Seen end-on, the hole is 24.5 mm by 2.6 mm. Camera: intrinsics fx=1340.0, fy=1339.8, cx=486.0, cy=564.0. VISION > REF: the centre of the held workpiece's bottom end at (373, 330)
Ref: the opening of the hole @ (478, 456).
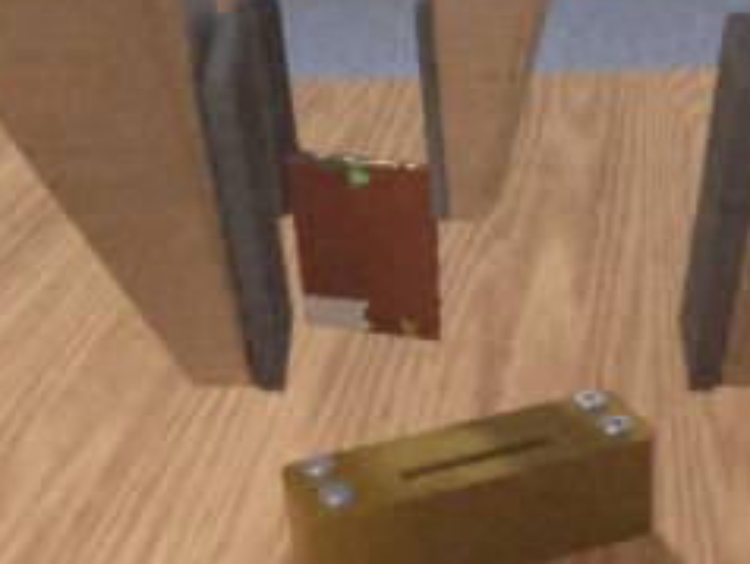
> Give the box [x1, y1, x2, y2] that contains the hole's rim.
[398, 434, 556, 479]

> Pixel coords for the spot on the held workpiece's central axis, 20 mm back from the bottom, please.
(364, 227)

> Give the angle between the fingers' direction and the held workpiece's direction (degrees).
12

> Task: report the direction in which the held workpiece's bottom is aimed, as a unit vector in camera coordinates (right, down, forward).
[0.01, 0.72, 0.69]

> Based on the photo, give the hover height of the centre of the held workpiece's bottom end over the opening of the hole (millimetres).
4

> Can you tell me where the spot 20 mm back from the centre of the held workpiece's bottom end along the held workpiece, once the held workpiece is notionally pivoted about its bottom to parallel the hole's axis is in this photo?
(361, 218)

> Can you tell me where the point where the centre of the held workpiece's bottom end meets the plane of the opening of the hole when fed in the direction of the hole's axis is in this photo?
(375, 350)

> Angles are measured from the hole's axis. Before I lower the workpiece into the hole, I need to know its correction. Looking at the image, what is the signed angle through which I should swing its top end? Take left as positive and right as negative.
2°

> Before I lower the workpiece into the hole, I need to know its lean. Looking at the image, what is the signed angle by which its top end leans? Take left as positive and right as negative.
-2°

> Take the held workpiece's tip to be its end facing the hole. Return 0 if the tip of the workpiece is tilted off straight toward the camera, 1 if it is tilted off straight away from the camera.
1

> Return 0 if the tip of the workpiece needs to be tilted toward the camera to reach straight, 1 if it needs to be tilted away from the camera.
0

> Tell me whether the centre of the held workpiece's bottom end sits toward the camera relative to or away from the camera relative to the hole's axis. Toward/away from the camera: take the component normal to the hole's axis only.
Away

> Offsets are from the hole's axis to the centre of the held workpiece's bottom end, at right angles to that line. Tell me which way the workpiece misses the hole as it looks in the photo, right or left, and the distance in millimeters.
Left, 15 millimeters

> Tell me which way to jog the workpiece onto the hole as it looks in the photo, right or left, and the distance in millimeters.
Right, 15 millimeters

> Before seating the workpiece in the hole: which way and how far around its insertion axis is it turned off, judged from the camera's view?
clockwise 36°

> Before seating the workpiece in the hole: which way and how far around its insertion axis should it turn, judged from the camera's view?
counterclockwise 36°

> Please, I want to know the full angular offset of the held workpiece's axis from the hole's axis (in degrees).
10
